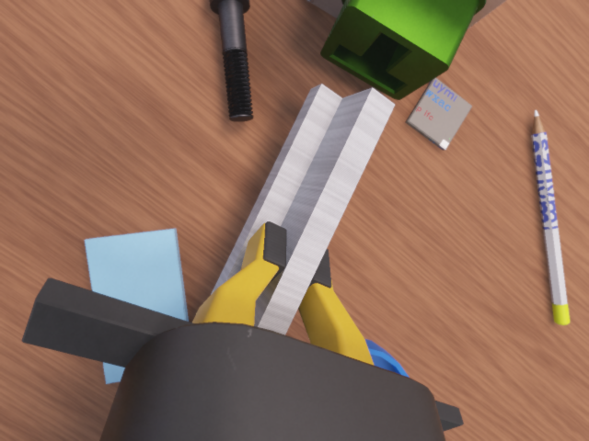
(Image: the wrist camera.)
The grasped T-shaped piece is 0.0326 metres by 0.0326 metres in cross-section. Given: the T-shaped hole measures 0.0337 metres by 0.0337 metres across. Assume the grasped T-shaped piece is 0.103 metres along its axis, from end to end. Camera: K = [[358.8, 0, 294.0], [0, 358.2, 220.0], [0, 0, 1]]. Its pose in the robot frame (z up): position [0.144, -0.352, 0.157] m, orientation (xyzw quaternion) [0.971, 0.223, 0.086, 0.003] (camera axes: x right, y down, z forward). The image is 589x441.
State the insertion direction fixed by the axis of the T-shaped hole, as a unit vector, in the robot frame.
[0.00, 1.00, 0.00]
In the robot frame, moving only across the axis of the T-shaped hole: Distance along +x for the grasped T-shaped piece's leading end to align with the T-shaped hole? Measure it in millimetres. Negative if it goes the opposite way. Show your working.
Move right ≈ -1.1 mm, along [0.98, 0.00, 0.19]
Move to the far side ≈ 4.9 mm, along [0.19, 0.00, -0.98]
x: -1.1 × 0.98 + 4.9 × 0.19 = -0.1 mm
Answer: -0.1
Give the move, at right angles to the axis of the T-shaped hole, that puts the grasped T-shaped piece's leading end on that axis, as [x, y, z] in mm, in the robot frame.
[-0.2, 0.0, -5.0]
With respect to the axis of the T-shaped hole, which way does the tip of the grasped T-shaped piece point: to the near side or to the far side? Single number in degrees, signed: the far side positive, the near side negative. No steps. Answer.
0
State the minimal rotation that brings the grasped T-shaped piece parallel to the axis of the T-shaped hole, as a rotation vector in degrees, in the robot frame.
[0, 0, 0]
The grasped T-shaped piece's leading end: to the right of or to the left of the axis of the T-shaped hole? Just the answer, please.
right
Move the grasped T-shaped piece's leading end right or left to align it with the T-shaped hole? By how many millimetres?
1.1 mm left
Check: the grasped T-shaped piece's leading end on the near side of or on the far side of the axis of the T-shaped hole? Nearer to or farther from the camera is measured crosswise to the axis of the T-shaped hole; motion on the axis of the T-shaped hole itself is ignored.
near side
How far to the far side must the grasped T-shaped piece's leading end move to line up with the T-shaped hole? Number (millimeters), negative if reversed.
4.9
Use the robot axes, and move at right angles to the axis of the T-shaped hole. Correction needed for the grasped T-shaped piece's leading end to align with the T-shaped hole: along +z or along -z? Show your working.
Move right ≈ -1.1 mm, along [0.98, 0.00, 0.19]
Move to the far side ≈ 4.9 mm, along [0.19, 0.00, -0.98]
z: -1.1 × 0.19 + 4.9 × -0.98 = -5.0 mm
Answer: -z
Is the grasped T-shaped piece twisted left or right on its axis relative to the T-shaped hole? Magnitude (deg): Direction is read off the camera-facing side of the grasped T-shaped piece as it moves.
13° right
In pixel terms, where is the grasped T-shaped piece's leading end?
(359, 103)
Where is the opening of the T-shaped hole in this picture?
(377, 60)
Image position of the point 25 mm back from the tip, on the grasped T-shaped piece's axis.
(333, 158)
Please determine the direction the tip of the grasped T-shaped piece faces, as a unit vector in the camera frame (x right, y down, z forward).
[0.43, -0.90, 0.03]
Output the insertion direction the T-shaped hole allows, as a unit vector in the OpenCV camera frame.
[0.43, -0.90, 0.03]
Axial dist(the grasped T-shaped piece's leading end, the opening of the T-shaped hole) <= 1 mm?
no
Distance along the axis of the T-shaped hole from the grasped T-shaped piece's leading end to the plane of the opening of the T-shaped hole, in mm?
21.6 mm
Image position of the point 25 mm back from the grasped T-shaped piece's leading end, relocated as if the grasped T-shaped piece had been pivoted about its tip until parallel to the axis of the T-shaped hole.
(333, 158)
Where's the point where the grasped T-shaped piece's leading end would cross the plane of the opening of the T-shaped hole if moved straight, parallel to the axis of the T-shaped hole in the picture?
(382, 55)
